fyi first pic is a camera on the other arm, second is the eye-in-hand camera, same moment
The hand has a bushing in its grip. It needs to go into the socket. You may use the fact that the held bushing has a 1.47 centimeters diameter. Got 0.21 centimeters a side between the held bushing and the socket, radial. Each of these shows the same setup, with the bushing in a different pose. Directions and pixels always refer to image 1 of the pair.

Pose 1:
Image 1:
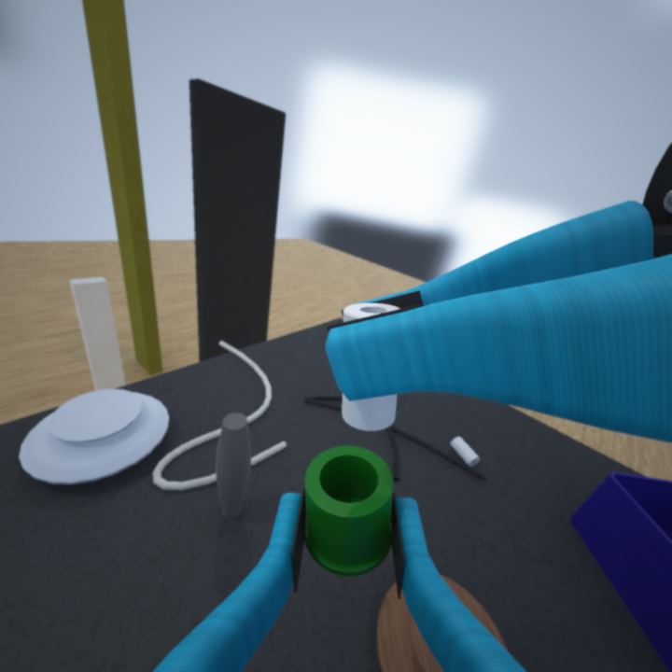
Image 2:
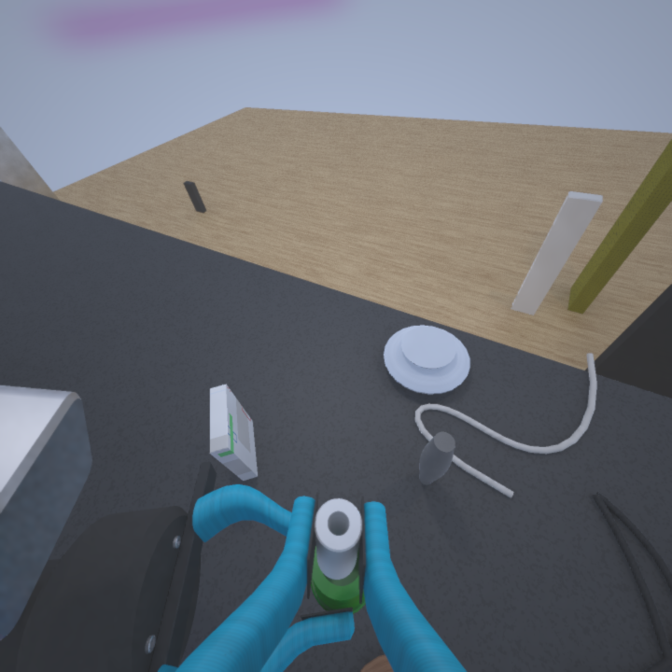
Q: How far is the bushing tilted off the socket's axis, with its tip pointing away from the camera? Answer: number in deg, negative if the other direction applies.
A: -2

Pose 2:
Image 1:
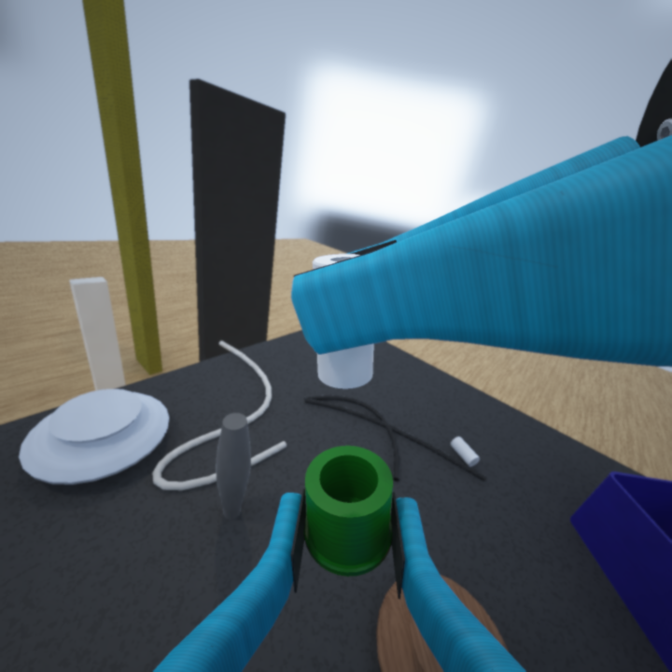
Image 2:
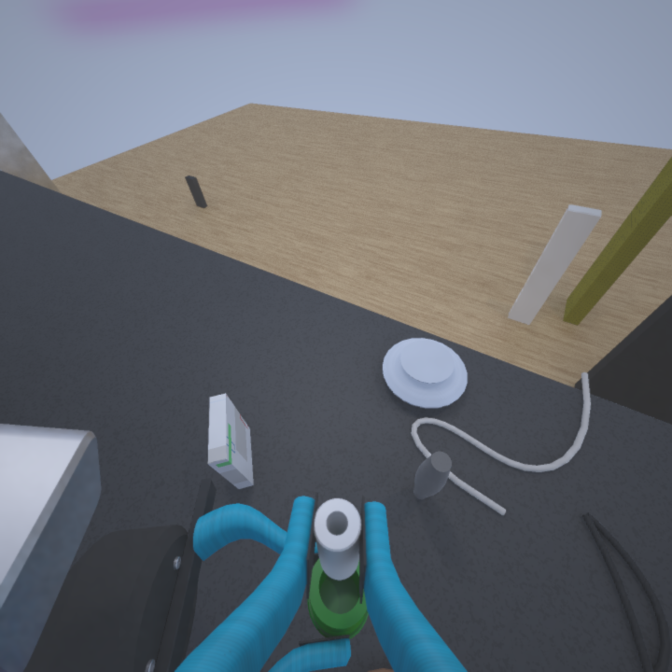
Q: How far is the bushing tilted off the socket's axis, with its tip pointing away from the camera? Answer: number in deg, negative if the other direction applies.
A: 3
